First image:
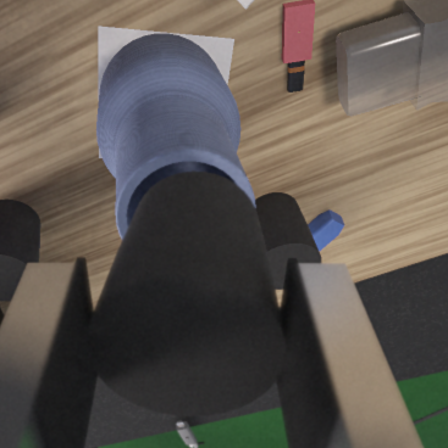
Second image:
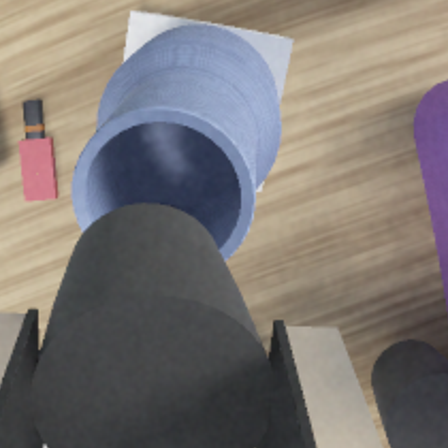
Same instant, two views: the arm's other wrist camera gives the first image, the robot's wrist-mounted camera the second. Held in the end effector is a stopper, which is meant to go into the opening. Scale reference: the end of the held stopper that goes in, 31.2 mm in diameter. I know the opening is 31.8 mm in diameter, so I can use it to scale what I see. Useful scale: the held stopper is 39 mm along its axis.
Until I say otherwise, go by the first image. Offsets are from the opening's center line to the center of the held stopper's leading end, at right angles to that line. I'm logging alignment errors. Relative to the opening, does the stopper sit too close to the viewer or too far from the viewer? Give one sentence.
It sits too close to the viewer.
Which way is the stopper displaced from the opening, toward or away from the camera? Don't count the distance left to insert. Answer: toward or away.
toward
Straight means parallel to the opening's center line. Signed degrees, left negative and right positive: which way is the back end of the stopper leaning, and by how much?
-10°
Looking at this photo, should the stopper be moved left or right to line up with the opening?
It should be moved left.
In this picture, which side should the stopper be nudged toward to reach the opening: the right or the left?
It should be nudged toward the left.
